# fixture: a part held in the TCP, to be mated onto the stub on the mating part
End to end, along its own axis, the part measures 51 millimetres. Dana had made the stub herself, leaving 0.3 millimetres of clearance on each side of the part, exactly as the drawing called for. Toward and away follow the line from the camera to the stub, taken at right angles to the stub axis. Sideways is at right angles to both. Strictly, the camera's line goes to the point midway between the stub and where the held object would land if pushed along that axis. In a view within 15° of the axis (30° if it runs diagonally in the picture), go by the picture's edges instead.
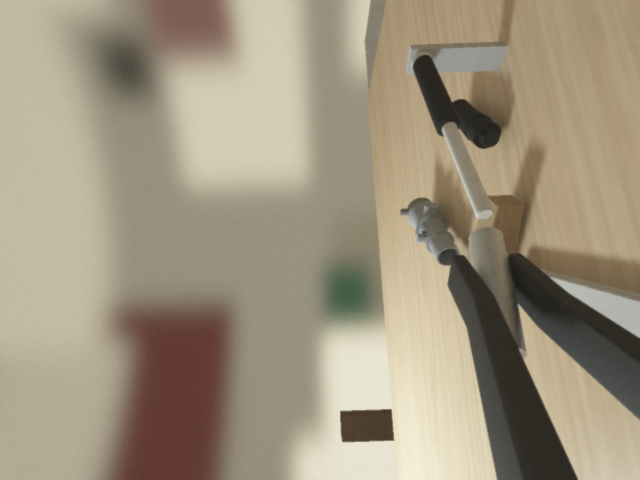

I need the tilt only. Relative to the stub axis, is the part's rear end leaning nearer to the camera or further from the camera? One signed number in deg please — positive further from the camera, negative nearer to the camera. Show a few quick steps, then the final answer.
Leading end at (485, 237)
20 mm back along its center line: (491, 276)
If it were straight, that would be at (501, 278)
The difference has a component of 3.6 px nearer to the camera
At about 1.17 px/mm, that's 3.6 / 1.17 = 3.1 mm
Its rear end leans asin(3.1 / 20) = 9° that way, so its leading end points further from the camera
Answer: -9
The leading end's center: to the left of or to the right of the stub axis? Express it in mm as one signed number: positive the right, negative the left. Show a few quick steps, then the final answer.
Leading end at (485, 237), stub at (485, 214)
Gap along the axis ≈ 12.4 mm
Pushed straight on, it lands at (476, 214)
Its miss has a component of 8.3 px to the left
Scale that way ≈ 2.48 px/mm
Offset = 8.3 / 2.48 = 3.3 mm
Answer: -3.3
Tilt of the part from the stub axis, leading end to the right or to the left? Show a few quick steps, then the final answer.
Leading end at (485, 237)
20 mm back along its center line: (491, 276)
If it were straight, that would be at (501, 278)
The difference has a component of 8.3 px to the left
At about 2.84 px/mm, that's 8.3 / 2.84 = 2.9 mm
Its rear end leans asin(2.9 / 20) = 8° that way, so its leading end points to the right
Answer: Right
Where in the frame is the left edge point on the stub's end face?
(478, 217)
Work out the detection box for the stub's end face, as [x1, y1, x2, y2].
[478, 209, 492, 219]
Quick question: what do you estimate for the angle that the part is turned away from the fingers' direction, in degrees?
25°
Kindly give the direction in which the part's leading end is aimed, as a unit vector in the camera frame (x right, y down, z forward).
[0.18, -0.76, 0.63]
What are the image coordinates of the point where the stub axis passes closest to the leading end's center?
(494, 236)
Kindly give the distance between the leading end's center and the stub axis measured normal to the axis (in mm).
4.0 mm
